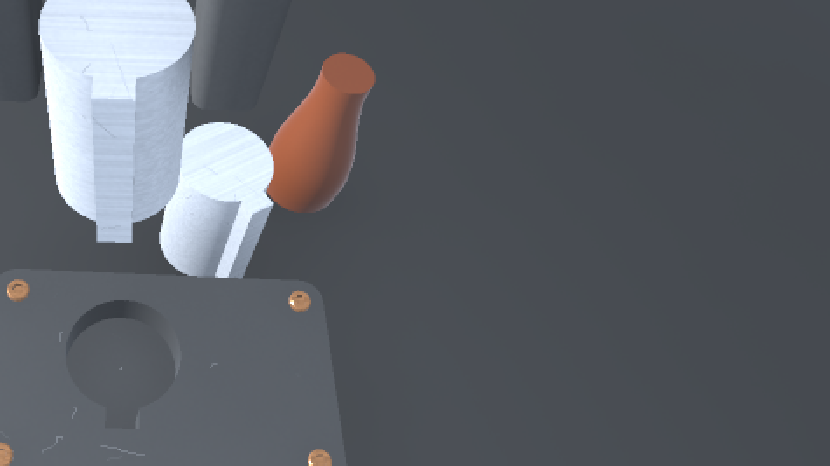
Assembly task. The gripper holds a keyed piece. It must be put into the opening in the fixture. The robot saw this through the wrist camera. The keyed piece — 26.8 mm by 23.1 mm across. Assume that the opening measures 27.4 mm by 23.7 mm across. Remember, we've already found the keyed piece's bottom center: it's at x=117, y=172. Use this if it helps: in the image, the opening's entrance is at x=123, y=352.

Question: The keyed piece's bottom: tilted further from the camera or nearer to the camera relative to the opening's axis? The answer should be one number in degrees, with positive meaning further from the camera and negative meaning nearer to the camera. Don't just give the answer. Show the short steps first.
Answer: If it were straight, the keyed piece would be seen about 35° from end-on
It's seen about 36° from end-on
Its back end leans 36 - 35 = 1° further from the camera, so its bottom points nearer to the camera
Final answer: -1
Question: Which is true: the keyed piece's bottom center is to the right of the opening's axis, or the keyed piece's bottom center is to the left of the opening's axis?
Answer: Left
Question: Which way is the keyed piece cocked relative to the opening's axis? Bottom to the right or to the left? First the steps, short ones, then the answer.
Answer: Bottom at x=117, y=172
30 mm back along its center line: x=117, y=58
If it were straight, that would be at x=130, y=61
The difference has a component of 12.8 px to the left
At about 6.44 px/mm, that's 12.8 / 6.44 = 2.0 mm
Its back end leans asin(2.0 / 30) = 4° that way, so its bottom points to the right
Final answer: Right
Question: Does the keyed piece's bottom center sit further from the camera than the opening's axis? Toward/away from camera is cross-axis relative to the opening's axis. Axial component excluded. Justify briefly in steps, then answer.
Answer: Bottom at x=117, y=172, opening at x=123, y=352
Gap along the axis ≈ 32.6 mm
Pushed straight in, it lands at x=108, y=256
Its miss has a component of 93.0 px further from the camera
Scale that way ≈ 4.28 px/mm
Offset = 93.0 / 4.28 = 21.7 mm
Final answer: Yes
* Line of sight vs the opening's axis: 22 deg
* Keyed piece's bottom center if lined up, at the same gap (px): x=136, y=279
